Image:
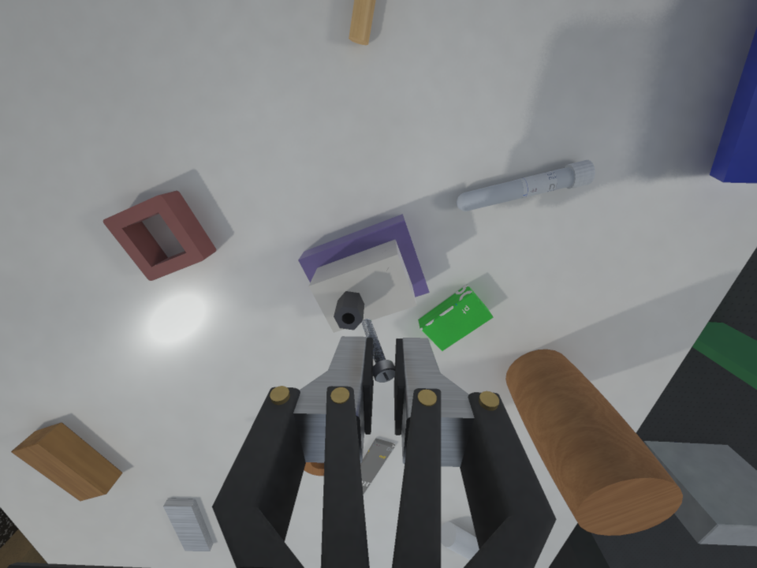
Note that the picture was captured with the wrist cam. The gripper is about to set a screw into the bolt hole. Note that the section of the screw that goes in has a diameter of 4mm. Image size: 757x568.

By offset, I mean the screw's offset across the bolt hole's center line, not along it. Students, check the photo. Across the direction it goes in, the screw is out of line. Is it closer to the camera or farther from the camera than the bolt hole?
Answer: Closer
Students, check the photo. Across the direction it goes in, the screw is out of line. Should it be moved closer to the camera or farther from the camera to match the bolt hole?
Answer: Farther
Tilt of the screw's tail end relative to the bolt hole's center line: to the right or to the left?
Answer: Right
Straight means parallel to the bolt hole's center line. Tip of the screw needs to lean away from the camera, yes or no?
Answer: Yes
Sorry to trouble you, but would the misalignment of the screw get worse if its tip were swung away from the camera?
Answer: No
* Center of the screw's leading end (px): (366, 321)
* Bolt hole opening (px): (348, 318)
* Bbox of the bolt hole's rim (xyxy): [341, 312, 355, 324]
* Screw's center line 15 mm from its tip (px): (377, 352)
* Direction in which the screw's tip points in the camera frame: [-0.28, -0.63, 0.72]
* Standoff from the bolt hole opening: 7 mm
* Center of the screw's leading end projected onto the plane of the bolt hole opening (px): (367, 312)
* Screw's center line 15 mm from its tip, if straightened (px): (364, 345)
